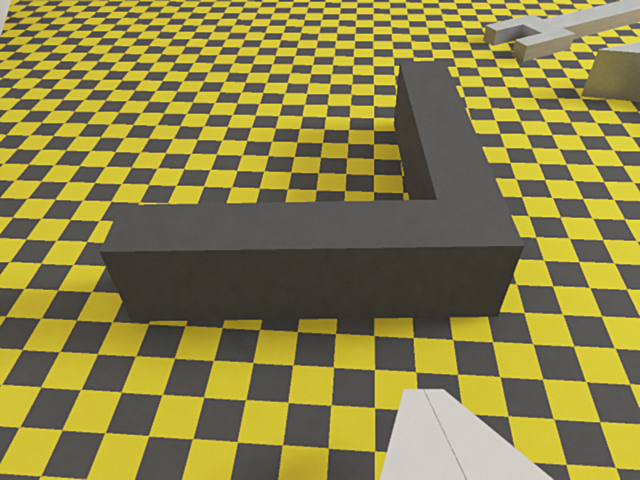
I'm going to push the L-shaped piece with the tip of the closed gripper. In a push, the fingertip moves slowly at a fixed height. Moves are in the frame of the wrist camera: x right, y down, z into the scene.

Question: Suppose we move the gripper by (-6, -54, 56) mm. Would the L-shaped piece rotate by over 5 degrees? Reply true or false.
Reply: false

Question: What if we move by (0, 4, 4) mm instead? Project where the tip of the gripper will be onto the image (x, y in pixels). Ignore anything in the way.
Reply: (418, 411)
